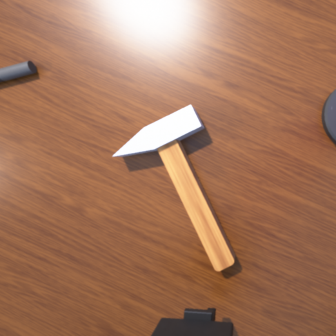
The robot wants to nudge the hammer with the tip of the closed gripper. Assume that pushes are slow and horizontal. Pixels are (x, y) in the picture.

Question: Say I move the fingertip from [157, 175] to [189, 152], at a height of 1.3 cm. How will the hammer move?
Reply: It slides, and turns counterclockwise by about 40° (seen from above).
